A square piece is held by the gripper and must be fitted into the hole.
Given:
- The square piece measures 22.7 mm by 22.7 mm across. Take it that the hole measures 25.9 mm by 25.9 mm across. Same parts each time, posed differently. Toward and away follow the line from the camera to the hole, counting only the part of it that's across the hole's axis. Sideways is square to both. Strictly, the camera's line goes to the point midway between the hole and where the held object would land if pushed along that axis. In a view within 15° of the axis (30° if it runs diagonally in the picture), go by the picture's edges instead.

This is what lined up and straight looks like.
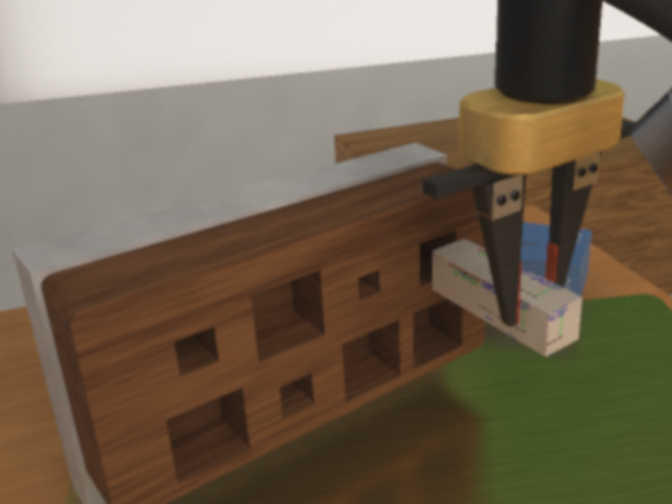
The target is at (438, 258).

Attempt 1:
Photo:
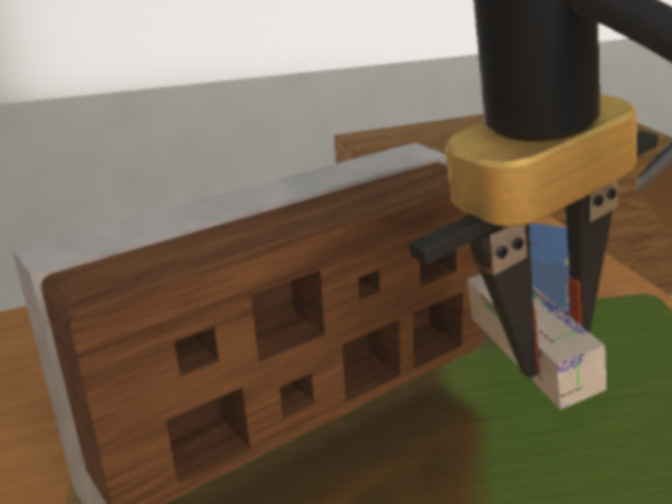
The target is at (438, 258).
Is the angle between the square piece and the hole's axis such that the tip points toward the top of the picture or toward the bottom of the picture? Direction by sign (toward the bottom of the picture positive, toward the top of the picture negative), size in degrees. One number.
-9
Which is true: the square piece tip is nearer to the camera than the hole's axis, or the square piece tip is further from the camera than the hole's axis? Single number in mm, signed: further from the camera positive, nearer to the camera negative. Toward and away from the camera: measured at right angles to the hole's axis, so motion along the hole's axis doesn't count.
-2.8
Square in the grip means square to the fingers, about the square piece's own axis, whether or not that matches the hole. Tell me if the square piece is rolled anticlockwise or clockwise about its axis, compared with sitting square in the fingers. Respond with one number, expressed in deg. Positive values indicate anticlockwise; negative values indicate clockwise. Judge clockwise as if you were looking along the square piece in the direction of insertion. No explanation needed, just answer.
0
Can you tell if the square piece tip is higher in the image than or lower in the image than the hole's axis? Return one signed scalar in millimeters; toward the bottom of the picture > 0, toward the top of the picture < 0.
2.3
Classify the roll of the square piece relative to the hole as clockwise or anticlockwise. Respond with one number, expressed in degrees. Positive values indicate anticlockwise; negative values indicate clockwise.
7

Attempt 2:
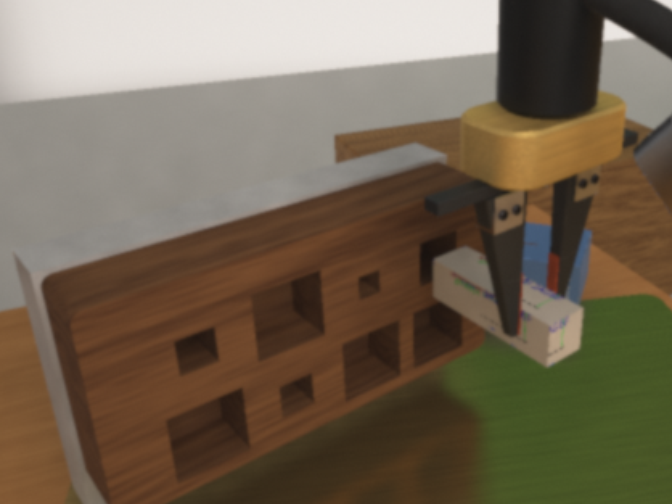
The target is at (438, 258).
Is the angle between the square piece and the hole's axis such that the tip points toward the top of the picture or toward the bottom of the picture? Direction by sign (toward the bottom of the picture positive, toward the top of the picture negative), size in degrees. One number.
-1
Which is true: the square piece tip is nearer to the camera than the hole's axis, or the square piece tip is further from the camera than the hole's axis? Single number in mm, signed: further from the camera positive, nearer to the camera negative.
2.1
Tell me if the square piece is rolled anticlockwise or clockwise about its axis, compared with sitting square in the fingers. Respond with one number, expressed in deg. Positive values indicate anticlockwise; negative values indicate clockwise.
0
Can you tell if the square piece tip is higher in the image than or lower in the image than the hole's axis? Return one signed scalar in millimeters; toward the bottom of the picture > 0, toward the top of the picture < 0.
3.1
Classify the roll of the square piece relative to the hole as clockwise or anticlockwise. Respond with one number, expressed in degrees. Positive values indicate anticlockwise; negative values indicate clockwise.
1

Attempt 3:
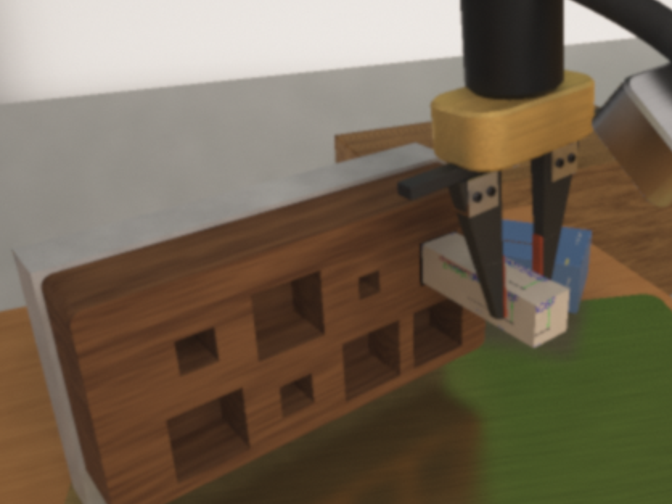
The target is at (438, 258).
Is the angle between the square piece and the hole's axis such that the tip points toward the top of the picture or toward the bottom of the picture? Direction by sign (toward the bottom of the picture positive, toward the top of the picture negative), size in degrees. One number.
0
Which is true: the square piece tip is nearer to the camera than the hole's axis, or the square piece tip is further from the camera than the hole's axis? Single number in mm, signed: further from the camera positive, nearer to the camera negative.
-0.9
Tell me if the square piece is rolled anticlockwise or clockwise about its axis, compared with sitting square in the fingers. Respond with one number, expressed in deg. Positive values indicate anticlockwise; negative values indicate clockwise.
-3
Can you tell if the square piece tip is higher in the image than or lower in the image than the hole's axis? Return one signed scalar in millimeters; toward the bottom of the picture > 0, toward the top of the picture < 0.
-0.7
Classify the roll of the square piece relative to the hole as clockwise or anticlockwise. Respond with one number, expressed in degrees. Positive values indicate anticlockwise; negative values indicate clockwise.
0

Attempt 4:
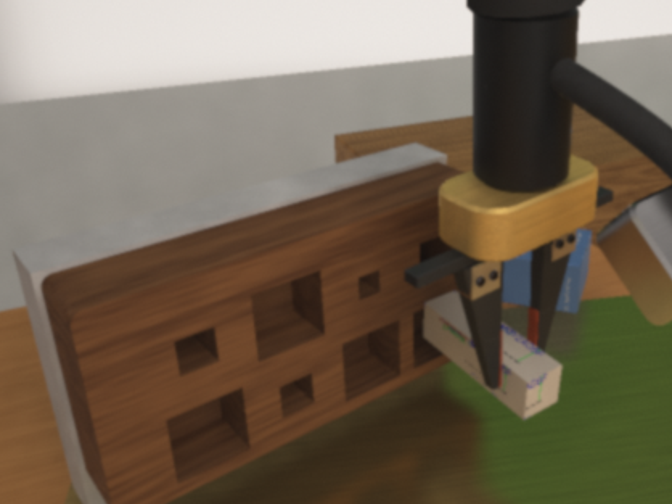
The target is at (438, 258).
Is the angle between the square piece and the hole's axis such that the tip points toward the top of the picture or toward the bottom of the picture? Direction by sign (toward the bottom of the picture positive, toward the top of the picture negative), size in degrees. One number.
-5
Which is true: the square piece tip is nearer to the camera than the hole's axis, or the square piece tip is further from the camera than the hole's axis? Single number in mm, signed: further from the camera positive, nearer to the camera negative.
21.6
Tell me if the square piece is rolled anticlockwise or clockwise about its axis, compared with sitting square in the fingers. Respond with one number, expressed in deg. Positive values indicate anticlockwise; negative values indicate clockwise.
-1
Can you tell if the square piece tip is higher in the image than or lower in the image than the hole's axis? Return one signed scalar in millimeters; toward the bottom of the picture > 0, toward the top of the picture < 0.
25.3
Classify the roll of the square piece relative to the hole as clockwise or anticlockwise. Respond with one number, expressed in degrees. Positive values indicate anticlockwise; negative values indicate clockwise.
1

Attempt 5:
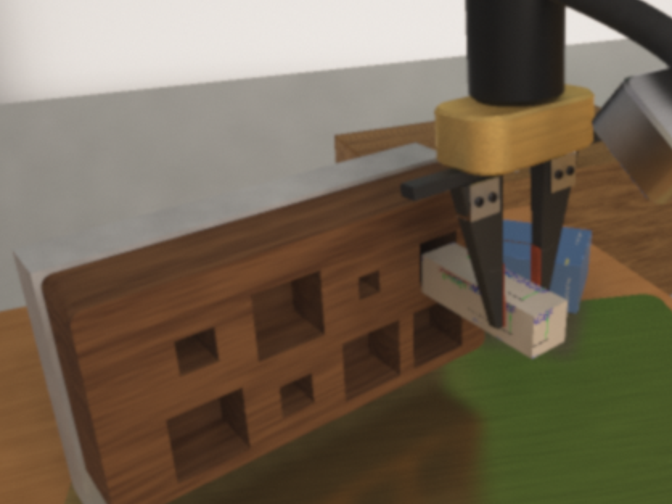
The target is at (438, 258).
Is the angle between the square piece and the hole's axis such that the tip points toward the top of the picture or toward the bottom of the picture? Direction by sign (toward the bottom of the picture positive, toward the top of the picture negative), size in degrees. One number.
0
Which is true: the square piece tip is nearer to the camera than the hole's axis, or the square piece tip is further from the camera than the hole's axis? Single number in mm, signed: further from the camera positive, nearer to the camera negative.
3.2
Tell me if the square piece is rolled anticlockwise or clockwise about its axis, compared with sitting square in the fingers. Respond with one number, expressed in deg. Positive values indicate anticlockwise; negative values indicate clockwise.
0
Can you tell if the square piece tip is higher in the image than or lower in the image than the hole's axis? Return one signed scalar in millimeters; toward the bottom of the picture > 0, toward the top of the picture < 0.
4.3
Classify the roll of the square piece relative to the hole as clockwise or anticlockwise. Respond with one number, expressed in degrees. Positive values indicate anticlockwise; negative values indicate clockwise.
0

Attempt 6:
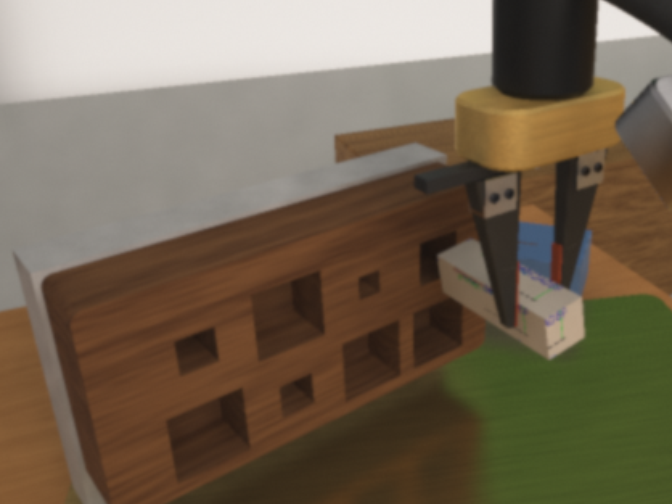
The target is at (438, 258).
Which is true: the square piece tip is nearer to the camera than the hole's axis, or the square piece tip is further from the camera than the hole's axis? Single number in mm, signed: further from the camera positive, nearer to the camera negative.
2.0
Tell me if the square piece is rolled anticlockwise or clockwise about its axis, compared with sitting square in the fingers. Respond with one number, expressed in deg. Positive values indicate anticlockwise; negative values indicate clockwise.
9
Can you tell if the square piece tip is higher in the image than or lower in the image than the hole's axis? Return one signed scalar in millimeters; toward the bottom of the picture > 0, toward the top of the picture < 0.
-1.7
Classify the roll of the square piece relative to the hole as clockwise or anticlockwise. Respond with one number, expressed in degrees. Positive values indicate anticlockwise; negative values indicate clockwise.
9

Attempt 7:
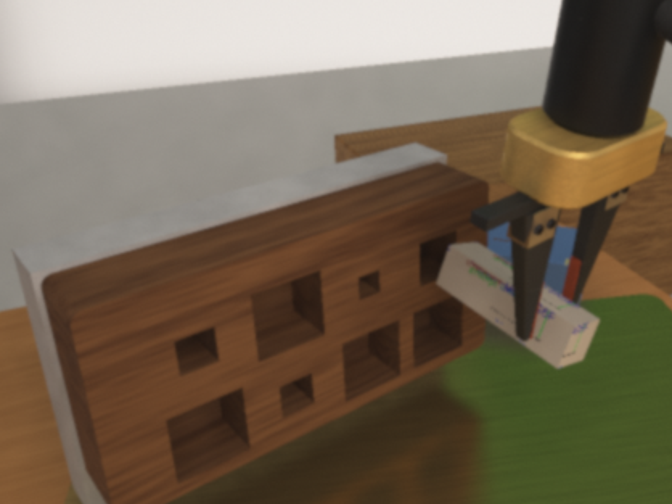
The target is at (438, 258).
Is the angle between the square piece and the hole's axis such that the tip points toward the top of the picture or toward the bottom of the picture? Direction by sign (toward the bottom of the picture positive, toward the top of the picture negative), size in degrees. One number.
-4
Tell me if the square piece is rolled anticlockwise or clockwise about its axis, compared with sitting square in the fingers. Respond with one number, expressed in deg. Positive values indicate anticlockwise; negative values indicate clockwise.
-16
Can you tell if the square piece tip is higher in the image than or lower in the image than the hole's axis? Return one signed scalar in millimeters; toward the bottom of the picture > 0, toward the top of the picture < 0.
-2.7
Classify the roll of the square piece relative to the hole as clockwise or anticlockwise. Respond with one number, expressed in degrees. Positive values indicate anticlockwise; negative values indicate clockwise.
-16
